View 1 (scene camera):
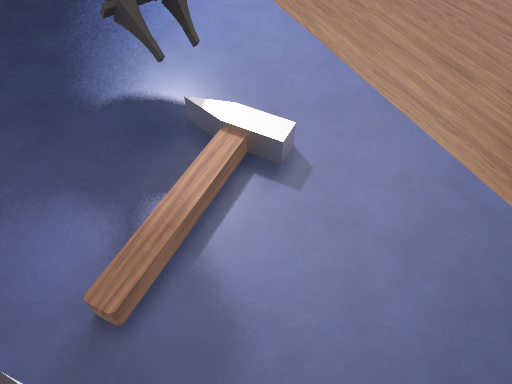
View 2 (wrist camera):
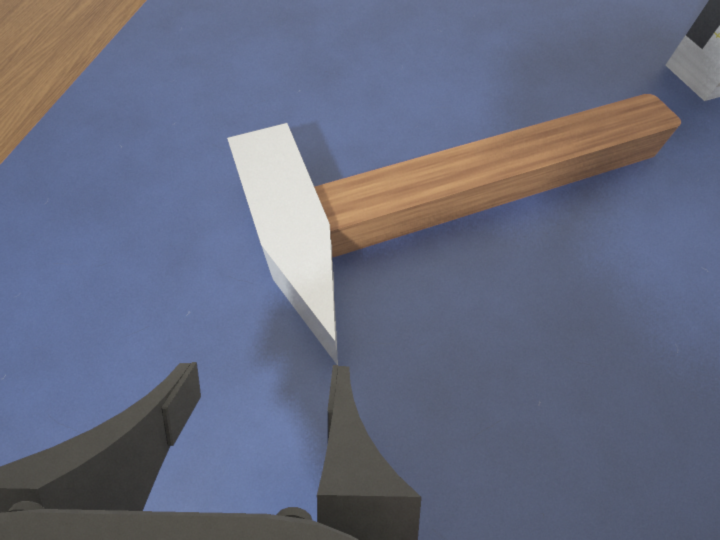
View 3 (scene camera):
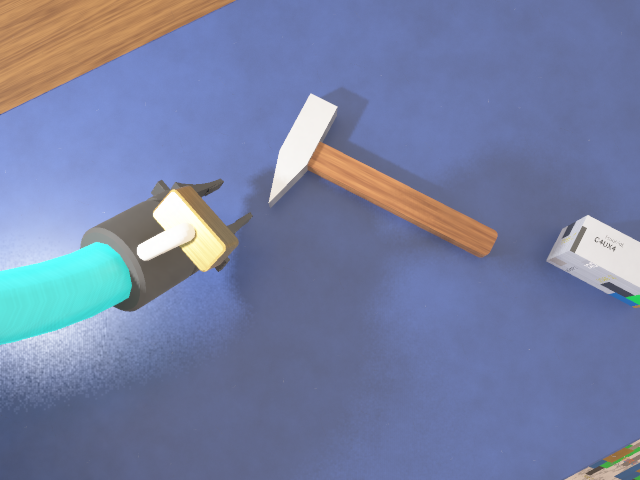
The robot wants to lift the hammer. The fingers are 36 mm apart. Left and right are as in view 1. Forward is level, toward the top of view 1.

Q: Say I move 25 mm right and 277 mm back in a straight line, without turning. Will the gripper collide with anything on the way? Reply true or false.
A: false
